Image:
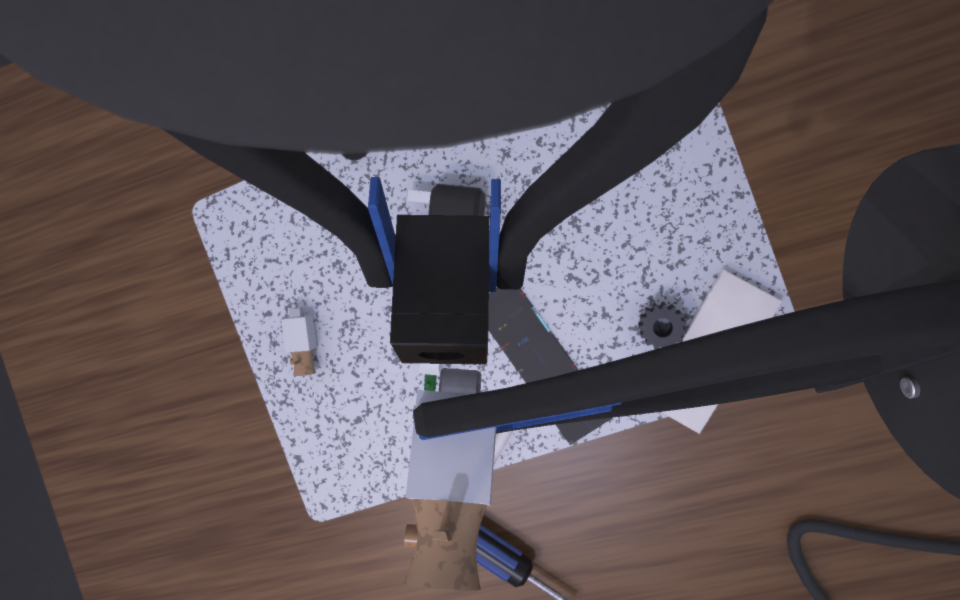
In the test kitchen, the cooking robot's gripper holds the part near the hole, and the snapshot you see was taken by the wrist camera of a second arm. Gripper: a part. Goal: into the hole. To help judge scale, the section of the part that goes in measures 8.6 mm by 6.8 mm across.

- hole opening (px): x=441, y=355
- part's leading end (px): x=461, y=371
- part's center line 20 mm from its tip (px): x=452, y=470
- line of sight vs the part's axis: 78 degrees
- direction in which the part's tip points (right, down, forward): [0.08, -0.94, 0.32]
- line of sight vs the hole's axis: 78 degrees
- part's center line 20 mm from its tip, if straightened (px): x=458, y=471
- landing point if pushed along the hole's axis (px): x=461, y=353

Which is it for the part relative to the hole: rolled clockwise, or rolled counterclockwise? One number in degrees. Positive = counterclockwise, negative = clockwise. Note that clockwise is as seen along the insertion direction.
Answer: 2

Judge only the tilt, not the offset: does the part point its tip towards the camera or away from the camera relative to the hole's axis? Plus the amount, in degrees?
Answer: 2 degrees away

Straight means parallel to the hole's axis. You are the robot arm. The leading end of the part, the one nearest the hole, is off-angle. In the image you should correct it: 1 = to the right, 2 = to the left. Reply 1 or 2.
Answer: 2

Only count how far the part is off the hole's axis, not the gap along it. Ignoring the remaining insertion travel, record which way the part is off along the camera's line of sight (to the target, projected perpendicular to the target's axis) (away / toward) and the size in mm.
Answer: Toward, 2.6 mm

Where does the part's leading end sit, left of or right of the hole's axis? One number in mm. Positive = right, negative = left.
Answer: 4.2

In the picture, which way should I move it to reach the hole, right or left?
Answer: left
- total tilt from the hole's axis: 4 degrees
